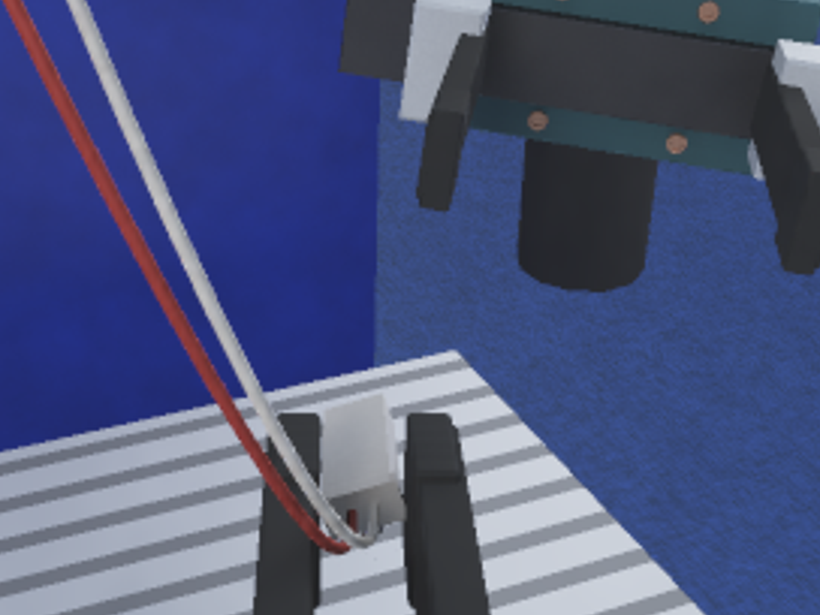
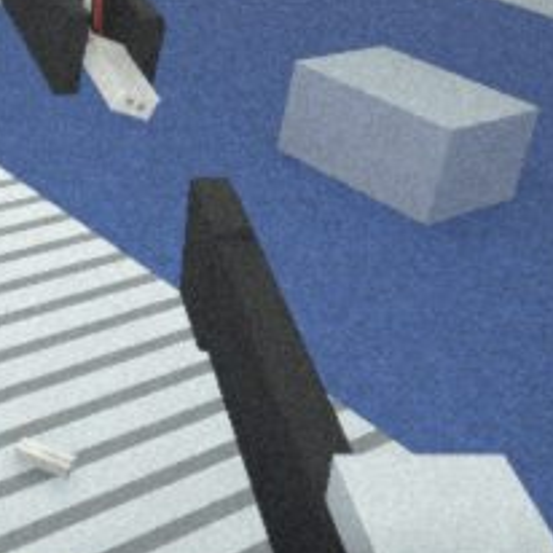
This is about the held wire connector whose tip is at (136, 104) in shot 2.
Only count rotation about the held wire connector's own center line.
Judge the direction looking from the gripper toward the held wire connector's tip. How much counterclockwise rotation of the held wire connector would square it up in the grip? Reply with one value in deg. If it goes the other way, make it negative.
-18
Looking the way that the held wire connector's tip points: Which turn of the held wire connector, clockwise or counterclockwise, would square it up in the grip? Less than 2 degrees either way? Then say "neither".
clockwise
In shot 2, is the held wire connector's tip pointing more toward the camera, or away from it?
toward
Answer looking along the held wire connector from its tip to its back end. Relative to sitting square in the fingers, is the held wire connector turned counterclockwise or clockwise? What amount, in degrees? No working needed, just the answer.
18 degrees clockwise
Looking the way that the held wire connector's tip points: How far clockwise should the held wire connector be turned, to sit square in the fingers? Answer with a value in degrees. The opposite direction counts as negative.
18
